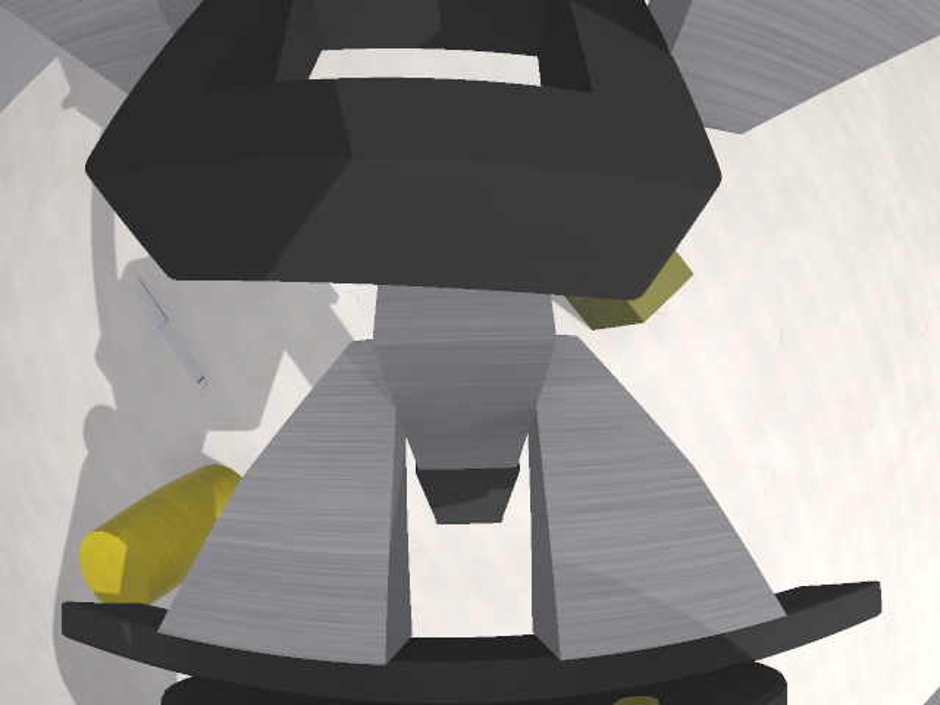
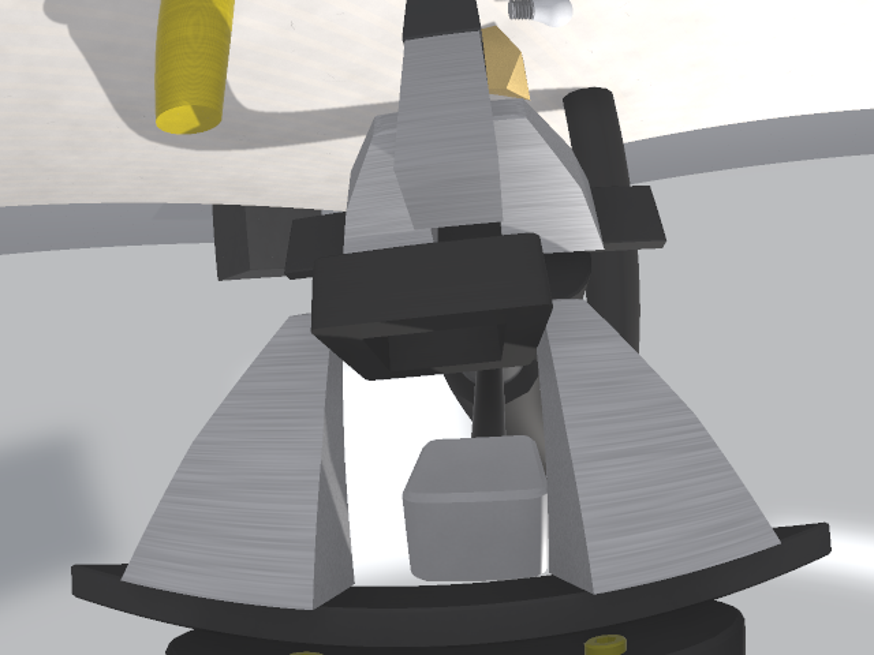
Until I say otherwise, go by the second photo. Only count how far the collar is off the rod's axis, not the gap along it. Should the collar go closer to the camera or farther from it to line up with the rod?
Closer
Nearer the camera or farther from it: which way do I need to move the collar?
Nearer the camera.
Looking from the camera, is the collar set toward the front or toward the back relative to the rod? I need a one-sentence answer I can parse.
It is set toward the back.
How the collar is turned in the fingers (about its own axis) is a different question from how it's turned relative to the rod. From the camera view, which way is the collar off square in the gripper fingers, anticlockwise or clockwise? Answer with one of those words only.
anticlockwise
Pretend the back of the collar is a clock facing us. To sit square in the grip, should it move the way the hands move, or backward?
It should move the way the hands move, 4.5°.
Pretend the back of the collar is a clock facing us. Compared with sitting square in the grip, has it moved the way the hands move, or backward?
It has moved backward, 4.5°.
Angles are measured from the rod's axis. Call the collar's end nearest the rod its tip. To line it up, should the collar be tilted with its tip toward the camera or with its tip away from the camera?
Tilt it 5.7° with its tip away from the camera.
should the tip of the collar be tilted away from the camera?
yes
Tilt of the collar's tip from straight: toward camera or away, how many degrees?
Toward, 5.7°
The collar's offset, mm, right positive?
-4 mm
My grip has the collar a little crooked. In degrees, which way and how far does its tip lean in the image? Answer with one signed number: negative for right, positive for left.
3.9°
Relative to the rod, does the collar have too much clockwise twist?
Yes.
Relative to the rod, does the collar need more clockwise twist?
No.
